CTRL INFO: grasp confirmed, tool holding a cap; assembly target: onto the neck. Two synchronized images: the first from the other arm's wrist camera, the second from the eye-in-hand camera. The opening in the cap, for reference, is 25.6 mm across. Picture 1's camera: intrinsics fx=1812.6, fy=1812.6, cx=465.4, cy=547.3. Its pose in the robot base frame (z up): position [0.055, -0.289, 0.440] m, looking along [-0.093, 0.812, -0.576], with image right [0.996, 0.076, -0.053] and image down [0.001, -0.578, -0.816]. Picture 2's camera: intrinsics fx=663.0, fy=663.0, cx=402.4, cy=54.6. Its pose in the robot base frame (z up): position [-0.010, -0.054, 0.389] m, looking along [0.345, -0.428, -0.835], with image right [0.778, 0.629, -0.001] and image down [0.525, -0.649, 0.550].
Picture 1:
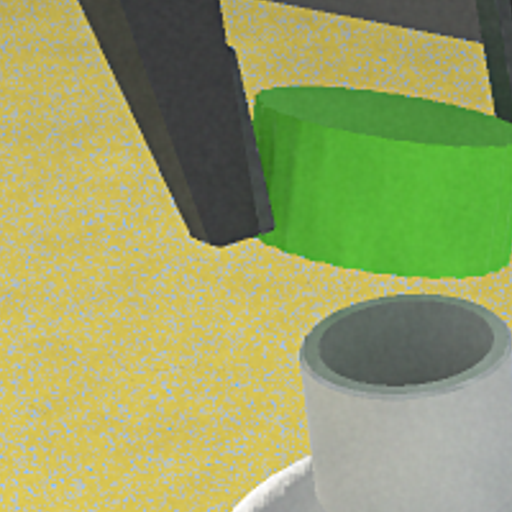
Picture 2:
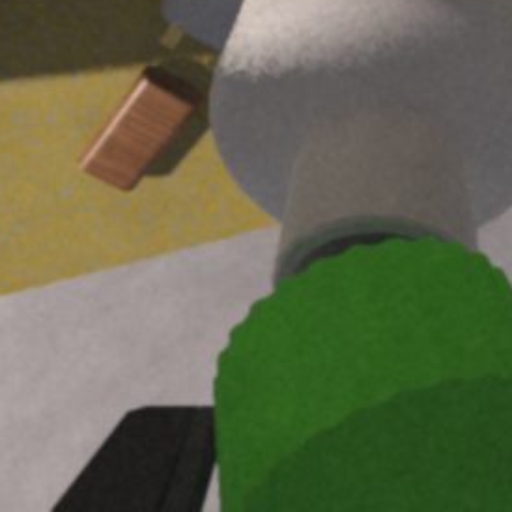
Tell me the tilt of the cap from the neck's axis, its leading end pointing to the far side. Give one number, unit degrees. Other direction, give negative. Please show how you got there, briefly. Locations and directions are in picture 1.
If it were straight, the cap would be seen about 65° from end-on
It's seen about 77° from end-on
Its back end leans 77 - 65 = 12° to the far side, so its leading end points to the near side
Final answer: -12

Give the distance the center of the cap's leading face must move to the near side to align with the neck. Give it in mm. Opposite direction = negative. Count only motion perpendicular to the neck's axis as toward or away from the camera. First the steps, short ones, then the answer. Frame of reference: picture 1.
Picture 1: leading end at (376, 240), neck at (405, 341)
Picture 2: leading end at (373, 355), neck at (377, 292)
Let g be the gap along the axis, d the offset away from picture 1's camera, and s the offset to the right in picture 1
s ≈ -2.3 mm
In picture 1 it looks 11.6 mm out along the axis: 0.88 g + 0.48 d = 11.6
In picture 2 it looks 5.9 mm out along the axis: 0.8 g - 0.53 d + 0.28 s = 5.9
Solving: g = 10.9 mm, d = 4.1 mm
Final answer: 4.1

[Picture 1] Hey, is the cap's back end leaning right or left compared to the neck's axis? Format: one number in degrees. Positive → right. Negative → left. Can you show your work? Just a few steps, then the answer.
Leading end at (376, 240)
10 mm back along its center line: (388, 152)
If it were straight, that would be at (369, 157)
The difference has a component of 19.7 px right
At about 9.05 px/mm, that's 19.7 / 9.05 = 2.2 mm
Its back end leans asin(2.2 / 10) = 13° that way, so its leading end points left
Final answer: 13

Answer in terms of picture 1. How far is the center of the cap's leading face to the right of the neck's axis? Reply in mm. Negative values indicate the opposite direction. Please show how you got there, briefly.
Leading end at (376, 240), neck at (405, 341)
Gap along the axis ≈ 11.0 mm
Pushed straight on, it lands at (384, 326)
Its miss has a component of 20.1 px left
Scale that way ≈ 8.64 px/mm
Offset = 20.1 / 8.64 = 2.3 mm
Final answer: -2.3

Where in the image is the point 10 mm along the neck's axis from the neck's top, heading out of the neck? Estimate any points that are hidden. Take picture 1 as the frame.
(399, 262)

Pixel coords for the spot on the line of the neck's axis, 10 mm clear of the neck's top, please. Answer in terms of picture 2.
(374, 373)

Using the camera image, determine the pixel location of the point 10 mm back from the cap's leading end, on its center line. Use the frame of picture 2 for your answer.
(403, 453)

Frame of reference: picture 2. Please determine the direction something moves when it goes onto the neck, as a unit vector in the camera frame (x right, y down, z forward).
[0.00, -0.55, 0.84]

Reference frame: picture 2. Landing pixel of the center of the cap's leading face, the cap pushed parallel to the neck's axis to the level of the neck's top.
(377, 265)

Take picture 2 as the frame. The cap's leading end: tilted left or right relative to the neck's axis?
left

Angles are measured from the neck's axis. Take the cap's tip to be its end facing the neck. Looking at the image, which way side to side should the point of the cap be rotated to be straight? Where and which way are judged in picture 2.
Right
